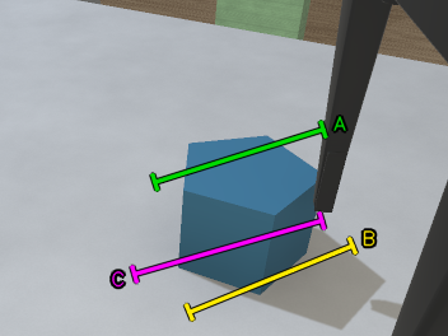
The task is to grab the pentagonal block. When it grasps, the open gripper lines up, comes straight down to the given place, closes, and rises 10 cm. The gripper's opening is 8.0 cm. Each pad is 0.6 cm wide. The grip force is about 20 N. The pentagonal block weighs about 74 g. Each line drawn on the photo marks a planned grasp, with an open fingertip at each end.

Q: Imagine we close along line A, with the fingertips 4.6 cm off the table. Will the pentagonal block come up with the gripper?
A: No.
